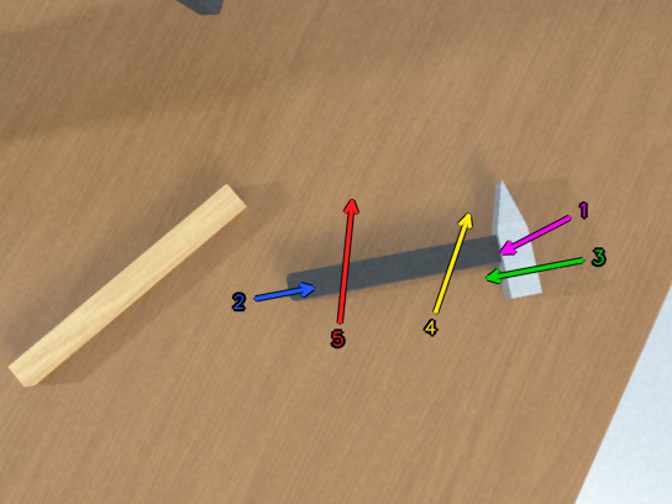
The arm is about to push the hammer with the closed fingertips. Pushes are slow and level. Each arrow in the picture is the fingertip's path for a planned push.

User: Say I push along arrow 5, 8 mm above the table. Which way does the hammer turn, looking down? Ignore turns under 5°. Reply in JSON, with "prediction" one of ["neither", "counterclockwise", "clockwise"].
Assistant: {"prediction": "clockwise"}
